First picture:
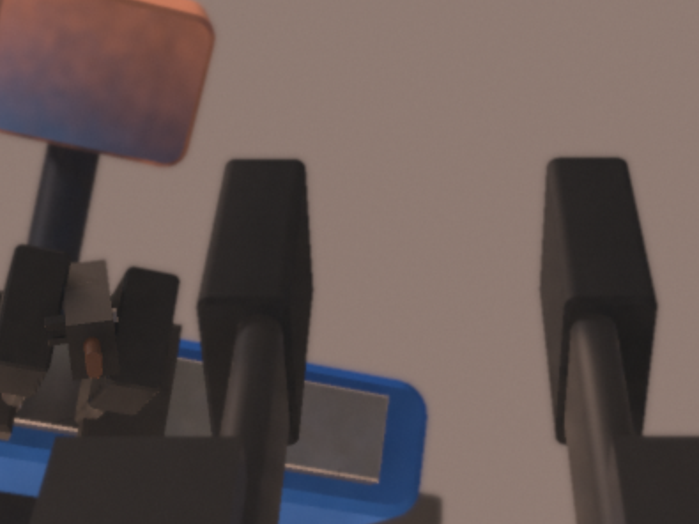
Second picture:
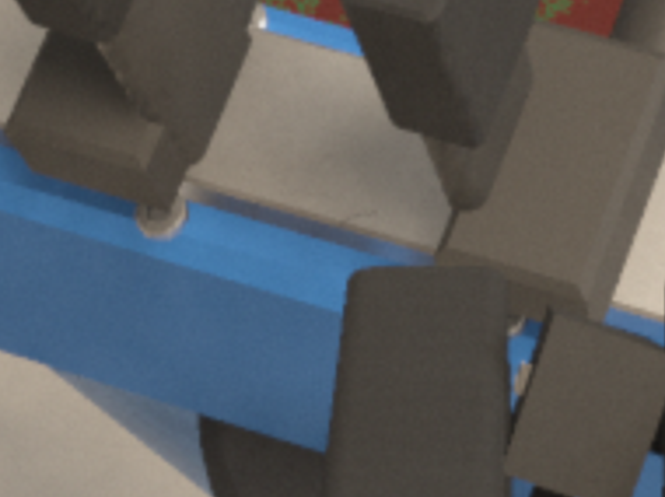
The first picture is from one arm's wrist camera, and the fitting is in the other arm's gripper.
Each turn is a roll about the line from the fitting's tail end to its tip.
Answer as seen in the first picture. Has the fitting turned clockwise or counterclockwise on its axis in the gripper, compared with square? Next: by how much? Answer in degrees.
counterclockwise, 19.2°
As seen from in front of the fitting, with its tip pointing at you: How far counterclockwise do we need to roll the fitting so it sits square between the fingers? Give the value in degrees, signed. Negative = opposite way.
-19.2
